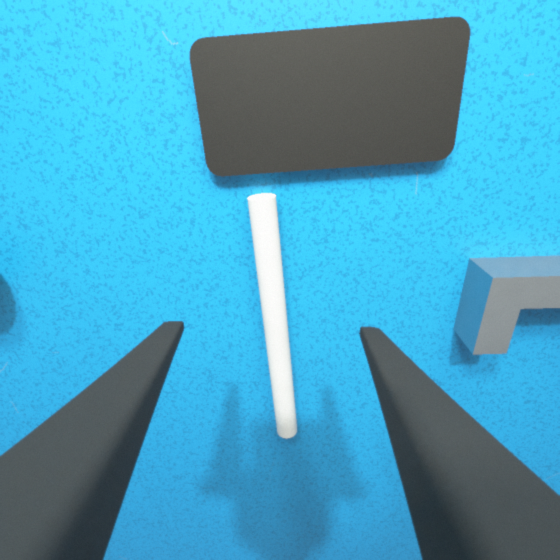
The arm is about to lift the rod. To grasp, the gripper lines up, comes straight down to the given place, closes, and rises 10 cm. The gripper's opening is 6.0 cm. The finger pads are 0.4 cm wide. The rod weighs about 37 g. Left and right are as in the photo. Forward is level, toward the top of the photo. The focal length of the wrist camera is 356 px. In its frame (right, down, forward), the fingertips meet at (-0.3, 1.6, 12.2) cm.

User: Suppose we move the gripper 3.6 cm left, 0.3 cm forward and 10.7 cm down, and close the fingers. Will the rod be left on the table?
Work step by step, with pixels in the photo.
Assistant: Open fingertips: (165, 222) and (265, 225)
Their height above the table: 0.6 cm
Way in: a finger hits the rod at (264, 231).
Answer: Yes
